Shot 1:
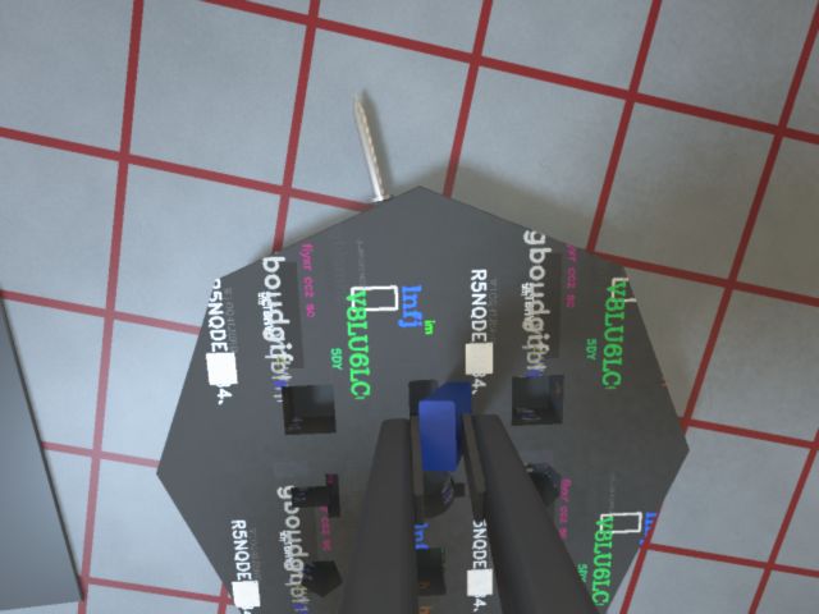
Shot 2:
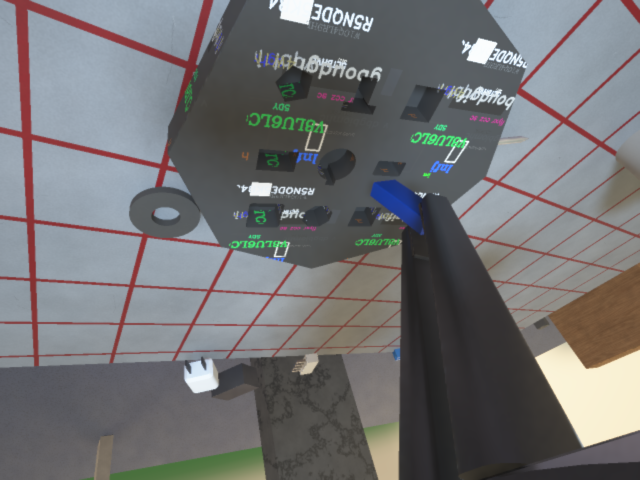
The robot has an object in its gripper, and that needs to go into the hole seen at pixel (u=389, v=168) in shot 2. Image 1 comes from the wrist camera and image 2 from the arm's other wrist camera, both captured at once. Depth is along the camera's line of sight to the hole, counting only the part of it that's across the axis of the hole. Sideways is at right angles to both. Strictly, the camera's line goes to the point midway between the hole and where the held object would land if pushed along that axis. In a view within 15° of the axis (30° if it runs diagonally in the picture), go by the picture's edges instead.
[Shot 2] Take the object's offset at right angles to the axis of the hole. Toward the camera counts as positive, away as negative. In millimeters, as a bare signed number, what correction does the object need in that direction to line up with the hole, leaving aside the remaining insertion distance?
7
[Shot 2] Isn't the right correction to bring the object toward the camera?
Yes
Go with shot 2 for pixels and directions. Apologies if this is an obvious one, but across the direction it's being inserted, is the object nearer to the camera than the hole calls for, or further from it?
further
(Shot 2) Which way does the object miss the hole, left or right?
left
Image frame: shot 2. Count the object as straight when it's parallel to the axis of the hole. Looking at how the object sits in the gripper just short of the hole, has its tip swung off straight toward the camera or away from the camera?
Its tip has swung 2° away from the camera.
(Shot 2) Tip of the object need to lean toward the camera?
Yes
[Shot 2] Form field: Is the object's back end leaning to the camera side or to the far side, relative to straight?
The back end leans 2° to the camera side.
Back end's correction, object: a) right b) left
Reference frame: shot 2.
b
